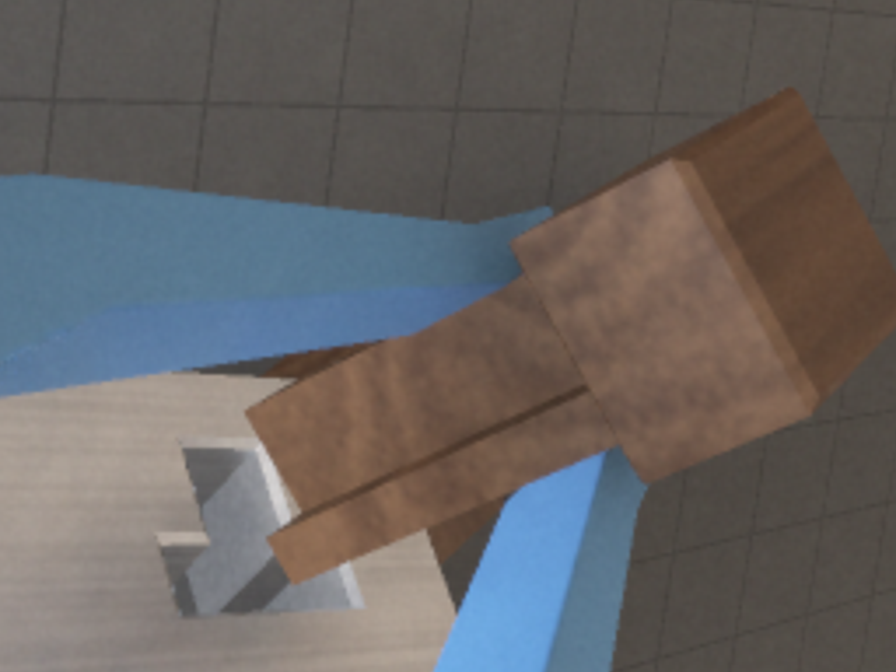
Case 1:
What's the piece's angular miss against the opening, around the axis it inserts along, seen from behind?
30 degrees counterclockwise

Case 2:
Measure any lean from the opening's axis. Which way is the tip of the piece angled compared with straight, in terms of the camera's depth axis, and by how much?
Away from the camera, 7°

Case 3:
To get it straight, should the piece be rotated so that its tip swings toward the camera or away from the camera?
Toward the camera

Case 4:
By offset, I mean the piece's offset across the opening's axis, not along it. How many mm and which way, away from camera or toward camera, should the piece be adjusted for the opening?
1 mm toward the camera.

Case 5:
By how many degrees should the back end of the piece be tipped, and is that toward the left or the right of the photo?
15°, toward the left.

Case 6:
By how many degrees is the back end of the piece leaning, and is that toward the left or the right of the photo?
15°, toward the right.

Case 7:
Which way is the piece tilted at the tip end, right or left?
Left

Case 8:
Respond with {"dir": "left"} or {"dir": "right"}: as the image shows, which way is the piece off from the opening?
{"dir": "right"}

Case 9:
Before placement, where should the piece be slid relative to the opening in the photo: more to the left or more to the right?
It should be slid more to the left.
